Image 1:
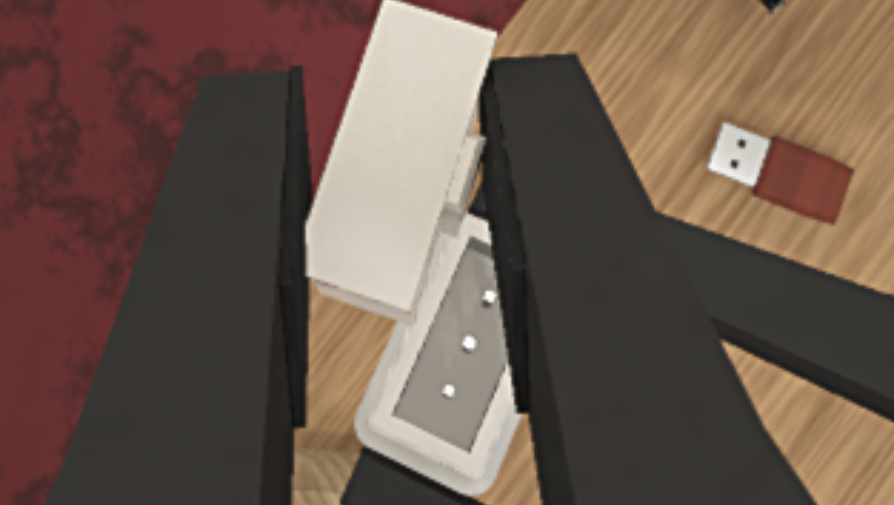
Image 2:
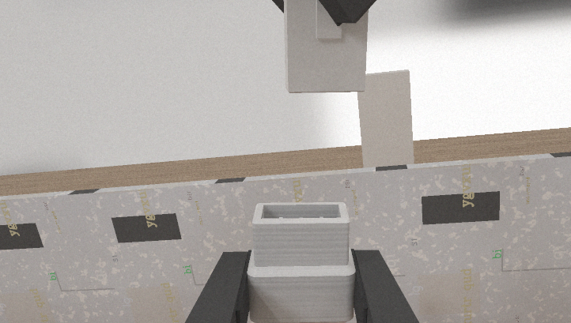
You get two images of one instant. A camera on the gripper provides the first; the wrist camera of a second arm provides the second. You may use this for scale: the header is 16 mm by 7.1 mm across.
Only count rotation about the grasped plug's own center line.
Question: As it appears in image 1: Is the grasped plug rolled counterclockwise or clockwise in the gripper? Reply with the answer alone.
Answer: clockwise
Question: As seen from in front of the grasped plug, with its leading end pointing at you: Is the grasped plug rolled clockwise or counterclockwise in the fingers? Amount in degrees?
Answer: counterclockwise, 22°
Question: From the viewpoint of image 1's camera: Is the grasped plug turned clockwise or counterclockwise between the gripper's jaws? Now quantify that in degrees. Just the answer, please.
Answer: clockwise, 22°
